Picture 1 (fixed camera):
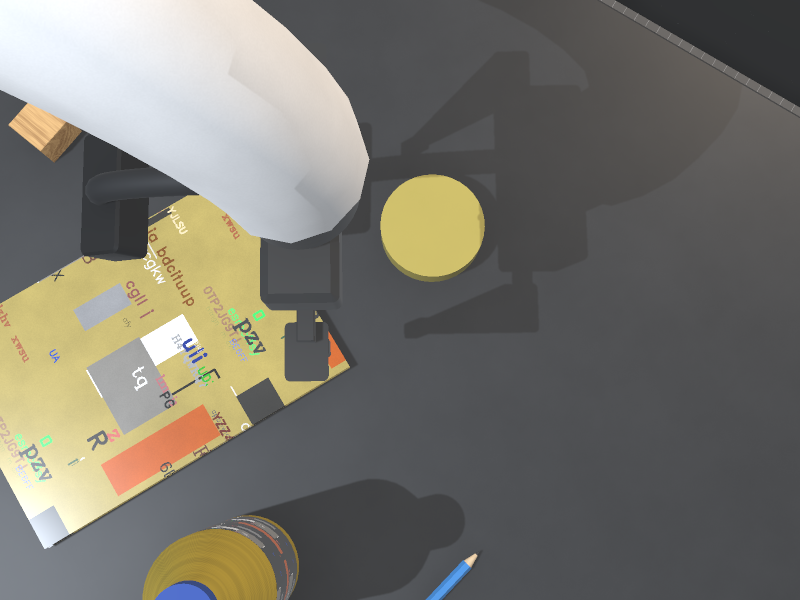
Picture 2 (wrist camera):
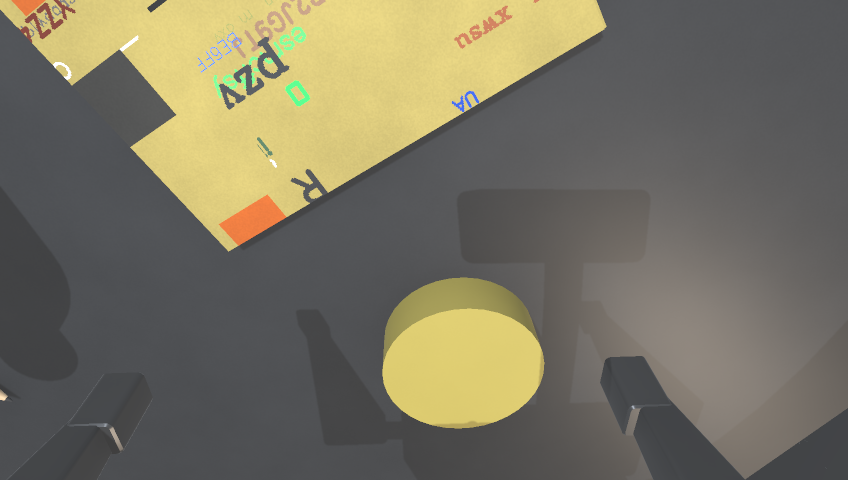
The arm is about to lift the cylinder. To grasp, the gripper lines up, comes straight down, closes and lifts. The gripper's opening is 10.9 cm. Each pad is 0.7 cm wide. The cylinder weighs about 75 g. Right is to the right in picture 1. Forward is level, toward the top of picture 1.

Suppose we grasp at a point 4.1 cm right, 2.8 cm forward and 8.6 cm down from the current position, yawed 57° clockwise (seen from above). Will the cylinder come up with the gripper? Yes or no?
No
